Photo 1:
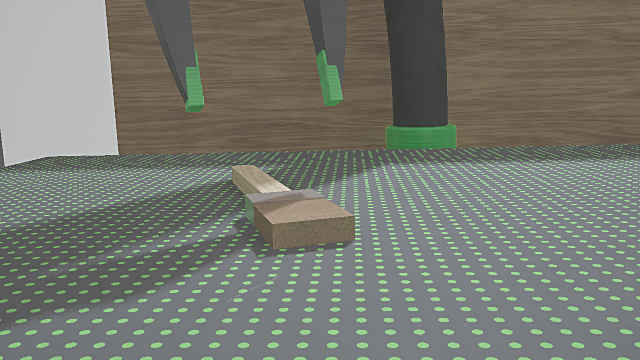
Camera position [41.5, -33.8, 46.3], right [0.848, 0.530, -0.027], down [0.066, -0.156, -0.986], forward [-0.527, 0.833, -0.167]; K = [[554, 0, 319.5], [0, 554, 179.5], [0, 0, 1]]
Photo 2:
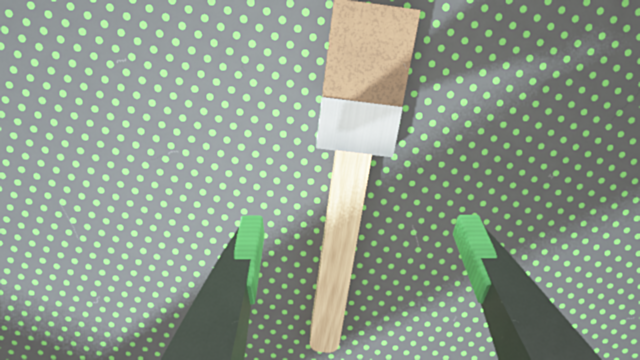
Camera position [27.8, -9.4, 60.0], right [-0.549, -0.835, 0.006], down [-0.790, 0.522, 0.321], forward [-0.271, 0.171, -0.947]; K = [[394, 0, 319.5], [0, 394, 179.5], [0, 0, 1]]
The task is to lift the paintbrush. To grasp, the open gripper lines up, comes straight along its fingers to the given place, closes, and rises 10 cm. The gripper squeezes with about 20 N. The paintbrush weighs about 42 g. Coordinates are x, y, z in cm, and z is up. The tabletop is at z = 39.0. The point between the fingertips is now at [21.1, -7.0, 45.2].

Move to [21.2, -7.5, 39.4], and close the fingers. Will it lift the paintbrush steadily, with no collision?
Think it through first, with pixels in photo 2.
Open fingertips: [282, 173] and [425, 173]
Their height above the table: 0.4 cm
Way in: clear.
The fingers overlap it by 1.0 cm from their tips.
Width at the pads: 1.9 cm
Once gripped, the pads press on it about 5° from head-on.
Weight: about 42 g
Center of mass: [350, 167]
The pads can hold that.
Answer: Yes.

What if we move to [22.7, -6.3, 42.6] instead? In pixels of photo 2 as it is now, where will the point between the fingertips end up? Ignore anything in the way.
[322, 183]

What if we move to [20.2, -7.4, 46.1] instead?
[381, 247]

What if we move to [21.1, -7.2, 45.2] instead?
[362, 223]

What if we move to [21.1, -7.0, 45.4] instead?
[360, 227]

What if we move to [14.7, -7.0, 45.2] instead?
[431, 330]

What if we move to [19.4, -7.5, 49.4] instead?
[411, 314]

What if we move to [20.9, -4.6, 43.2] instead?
[313, 235]

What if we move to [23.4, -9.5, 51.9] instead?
[427, 219]
